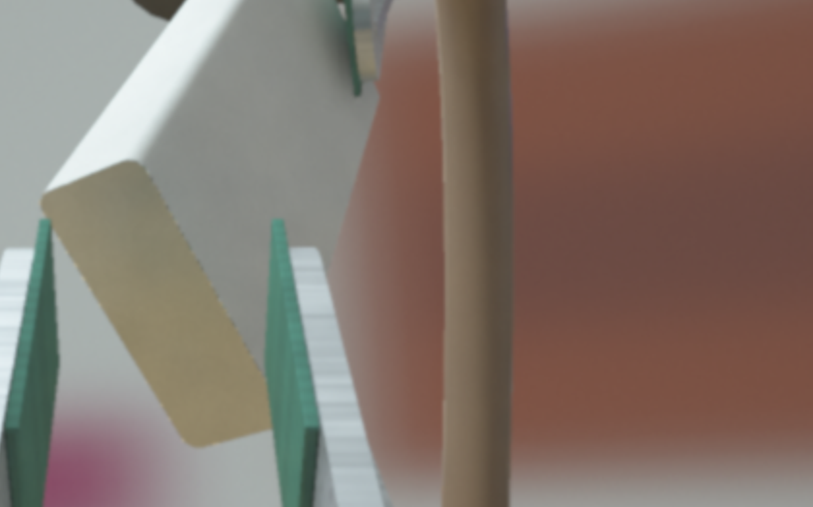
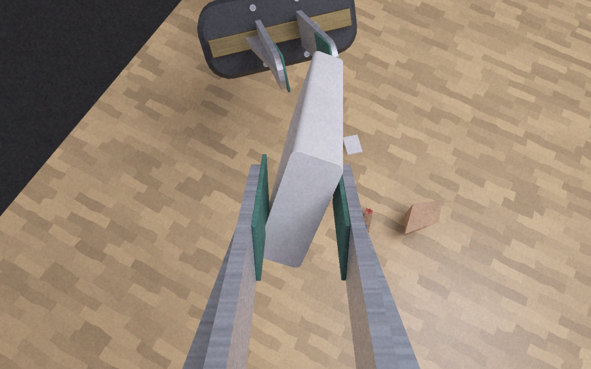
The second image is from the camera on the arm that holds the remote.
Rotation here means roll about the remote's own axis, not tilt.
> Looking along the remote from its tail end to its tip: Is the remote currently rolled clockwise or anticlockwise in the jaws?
Clockwise
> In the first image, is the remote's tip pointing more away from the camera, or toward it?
Toward
